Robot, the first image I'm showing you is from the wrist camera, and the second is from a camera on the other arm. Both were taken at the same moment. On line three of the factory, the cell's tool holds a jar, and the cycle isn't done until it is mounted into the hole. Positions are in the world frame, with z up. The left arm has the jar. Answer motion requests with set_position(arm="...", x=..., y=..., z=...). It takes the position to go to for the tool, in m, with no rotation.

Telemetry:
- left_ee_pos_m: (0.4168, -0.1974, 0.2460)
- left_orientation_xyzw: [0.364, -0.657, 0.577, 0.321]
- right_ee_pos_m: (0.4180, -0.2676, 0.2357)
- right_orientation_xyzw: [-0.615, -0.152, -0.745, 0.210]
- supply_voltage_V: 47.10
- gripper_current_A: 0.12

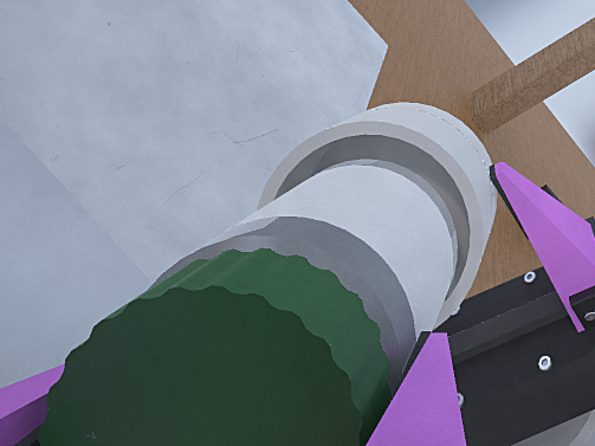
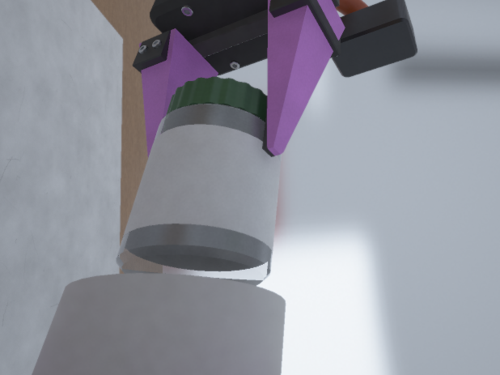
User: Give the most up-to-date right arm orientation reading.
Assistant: [-0.615, -0.152, -0.745, 0.210]
